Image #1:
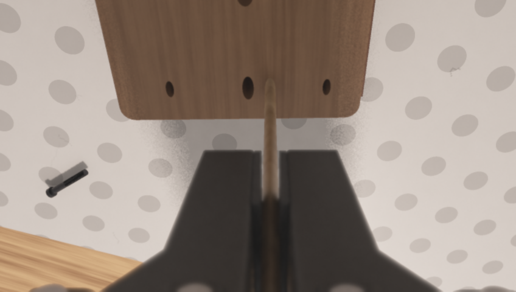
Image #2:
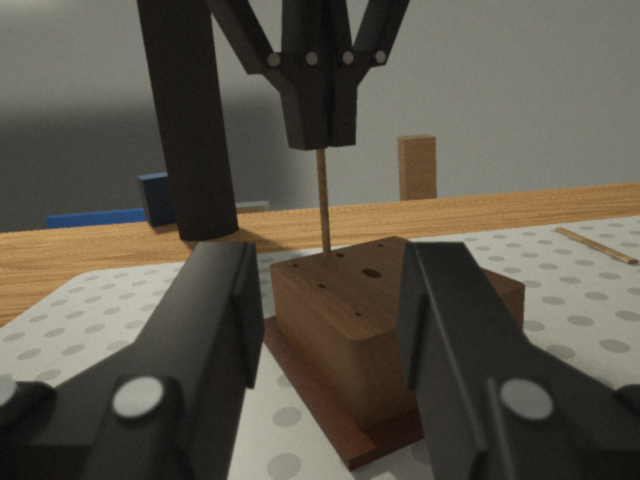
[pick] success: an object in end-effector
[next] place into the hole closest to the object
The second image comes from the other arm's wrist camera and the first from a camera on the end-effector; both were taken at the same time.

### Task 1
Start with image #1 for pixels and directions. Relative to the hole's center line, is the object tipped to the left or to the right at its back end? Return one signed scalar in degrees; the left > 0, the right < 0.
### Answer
1
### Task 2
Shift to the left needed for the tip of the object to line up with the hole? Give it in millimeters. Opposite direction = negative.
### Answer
7
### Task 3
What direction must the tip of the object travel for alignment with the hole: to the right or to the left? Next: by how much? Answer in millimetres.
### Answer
Left, 7 mm
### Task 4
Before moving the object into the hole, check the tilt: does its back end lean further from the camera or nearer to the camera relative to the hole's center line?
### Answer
Nearer
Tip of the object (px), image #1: (270, 89)
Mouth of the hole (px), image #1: (248, 88)
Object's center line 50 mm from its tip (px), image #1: (270, 194)
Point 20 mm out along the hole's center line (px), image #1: (245, 122)
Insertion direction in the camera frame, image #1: [0.00, -0.56, 0.83]
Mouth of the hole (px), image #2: (339, 255)
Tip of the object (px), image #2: (327, 257)
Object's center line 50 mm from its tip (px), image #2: (320, 152)
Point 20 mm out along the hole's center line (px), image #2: (336, 215)
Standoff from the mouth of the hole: 0 mm
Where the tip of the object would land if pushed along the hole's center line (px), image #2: (327, 258)
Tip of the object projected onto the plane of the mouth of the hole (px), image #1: (270, 88)
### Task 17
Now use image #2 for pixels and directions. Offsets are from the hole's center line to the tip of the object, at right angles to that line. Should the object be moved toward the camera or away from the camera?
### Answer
away from the camera
